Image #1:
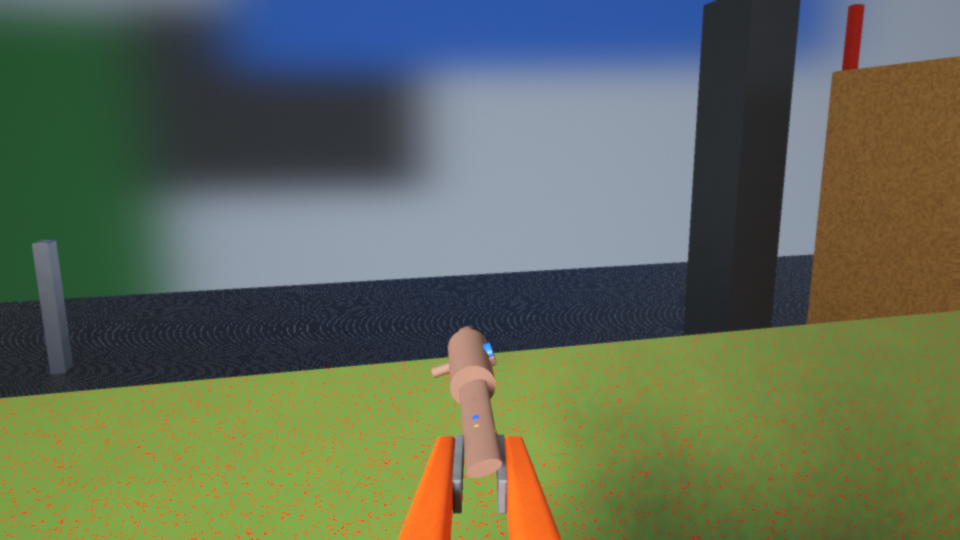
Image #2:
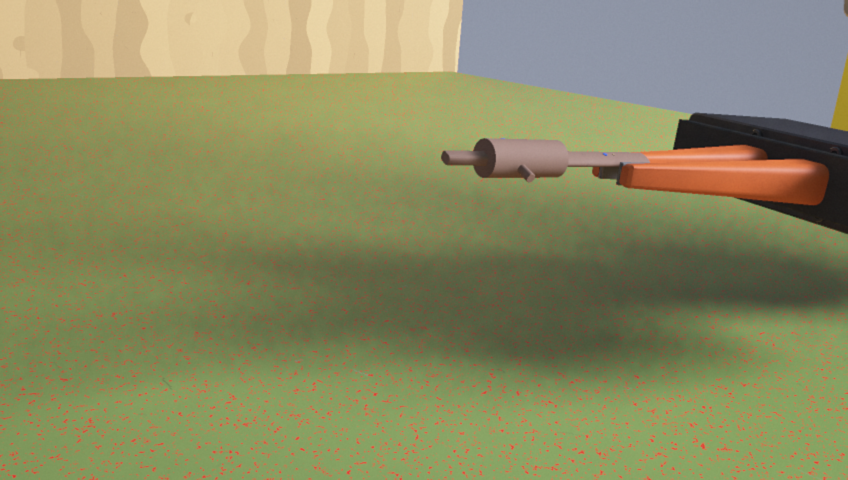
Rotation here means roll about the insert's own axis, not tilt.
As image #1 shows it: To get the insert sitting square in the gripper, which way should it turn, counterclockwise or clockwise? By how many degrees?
clockwise, 19.1°
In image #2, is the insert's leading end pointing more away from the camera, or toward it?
toward
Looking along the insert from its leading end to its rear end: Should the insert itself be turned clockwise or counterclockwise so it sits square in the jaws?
counterclockwise
